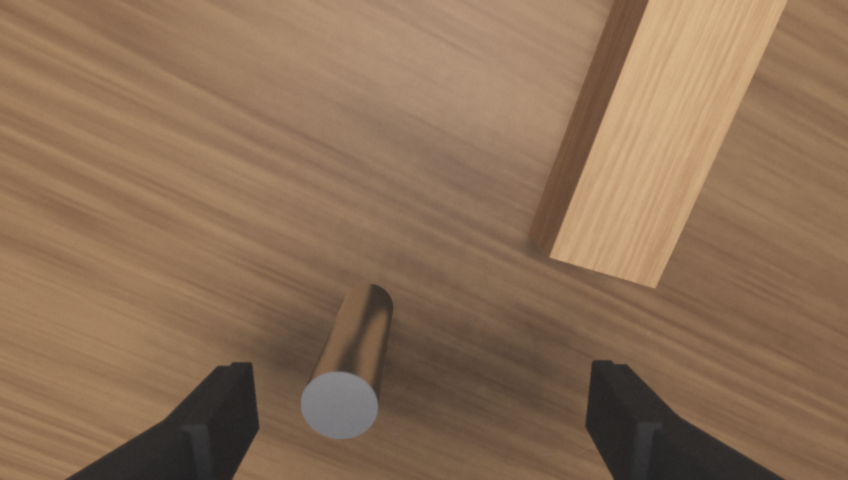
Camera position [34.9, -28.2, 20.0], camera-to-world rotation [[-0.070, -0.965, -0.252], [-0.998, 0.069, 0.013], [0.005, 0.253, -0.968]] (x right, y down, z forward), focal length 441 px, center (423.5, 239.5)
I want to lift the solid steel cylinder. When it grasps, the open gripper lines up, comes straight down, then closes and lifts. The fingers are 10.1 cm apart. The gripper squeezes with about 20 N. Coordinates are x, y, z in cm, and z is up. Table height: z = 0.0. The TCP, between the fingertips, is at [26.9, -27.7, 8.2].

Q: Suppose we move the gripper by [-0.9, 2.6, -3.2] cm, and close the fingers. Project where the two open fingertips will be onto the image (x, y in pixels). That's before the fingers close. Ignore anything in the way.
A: [224, 371] and [489, 369]

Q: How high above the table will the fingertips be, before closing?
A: 4.9 cm

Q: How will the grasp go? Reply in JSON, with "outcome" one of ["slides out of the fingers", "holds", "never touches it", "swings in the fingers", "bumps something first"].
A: {"outcome": "holds"}

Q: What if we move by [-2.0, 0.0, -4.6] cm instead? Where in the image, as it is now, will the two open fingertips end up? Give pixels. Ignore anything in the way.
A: [304, 371] and [546, 370]

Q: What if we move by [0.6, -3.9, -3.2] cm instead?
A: [388, 323] and [661, 321]

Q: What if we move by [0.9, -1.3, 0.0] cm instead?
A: [294, 365] and [631, 364]

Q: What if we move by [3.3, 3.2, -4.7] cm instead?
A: [204, 255] and [462, 254]
